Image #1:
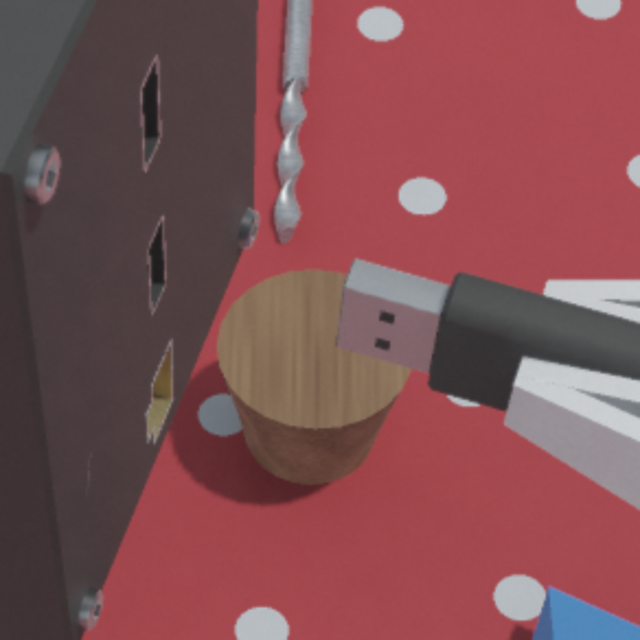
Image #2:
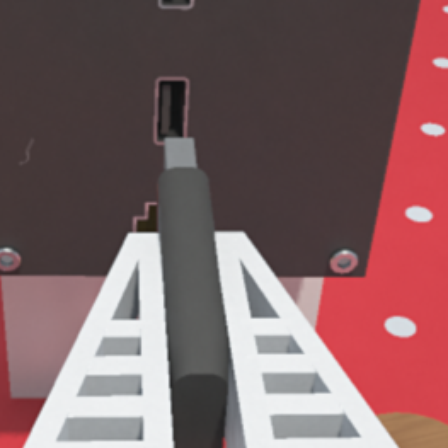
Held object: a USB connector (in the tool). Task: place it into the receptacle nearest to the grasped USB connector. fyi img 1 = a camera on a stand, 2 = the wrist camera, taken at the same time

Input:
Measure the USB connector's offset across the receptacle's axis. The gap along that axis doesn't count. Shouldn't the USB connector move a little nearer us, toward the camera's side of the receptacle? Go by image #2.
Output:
No
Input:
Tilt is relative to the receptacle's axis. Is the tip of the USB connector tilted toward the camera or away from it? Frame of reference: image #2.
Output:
toward
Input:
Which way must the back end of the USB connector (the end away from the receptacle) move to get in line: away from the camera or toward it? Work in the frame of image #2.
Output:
Toward it
